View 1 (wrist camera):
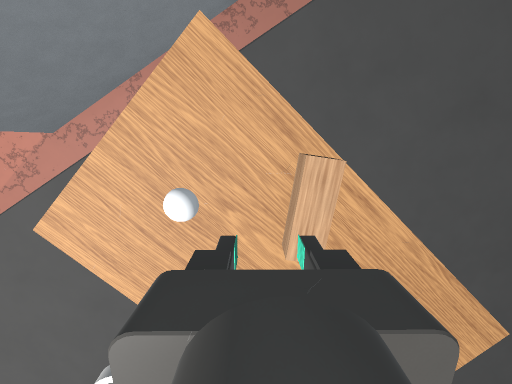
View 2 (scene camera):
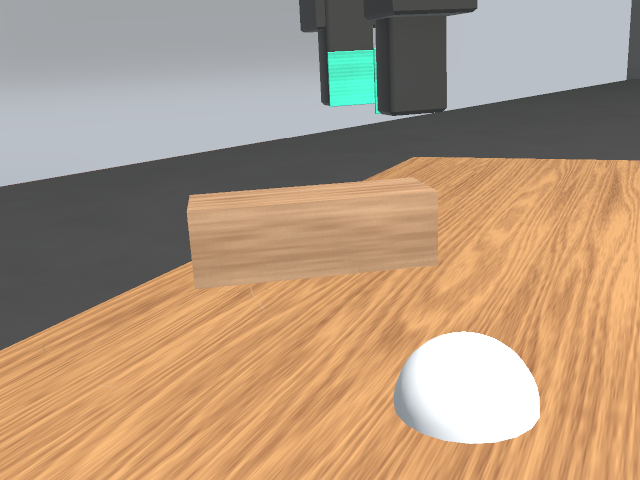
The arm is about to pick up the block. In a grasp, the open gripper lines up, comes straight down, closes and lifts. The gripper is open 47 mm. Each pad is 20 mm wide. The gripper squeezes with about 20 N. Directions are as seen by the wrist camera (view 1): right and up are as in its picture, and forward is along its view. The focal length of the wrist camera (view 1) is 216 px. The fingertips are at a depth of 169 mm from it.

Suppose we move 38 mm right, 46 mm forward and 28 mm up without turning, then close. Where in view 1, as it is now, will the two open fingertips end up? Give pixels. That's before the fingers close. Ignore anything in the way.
(279, 206) and (326, 206)

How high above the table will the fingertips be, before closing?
19 mm

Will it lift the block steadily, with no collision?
No
